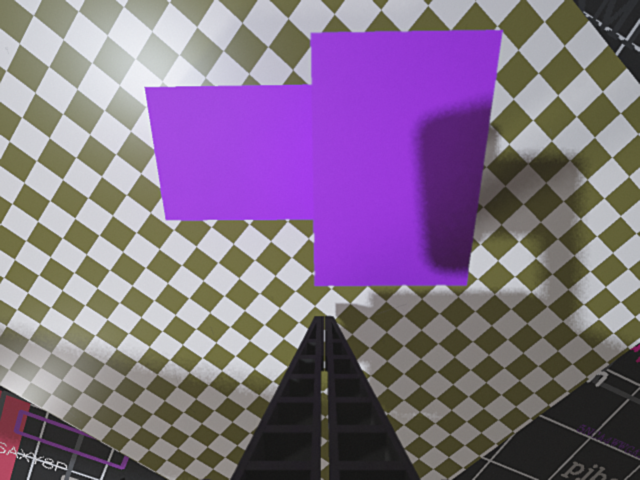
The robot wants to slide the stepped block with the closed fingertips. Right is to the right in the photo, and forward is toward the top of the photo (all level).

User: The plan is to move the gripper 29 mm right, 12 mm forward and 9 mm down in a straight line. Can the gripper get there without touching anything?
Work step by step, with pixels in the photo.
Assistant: Path of the gripper's tip: [324, 322] to [396, 284]
Height above the table: 17 mm to 8 mm
Nothing is in the way.
Answer: Yes.
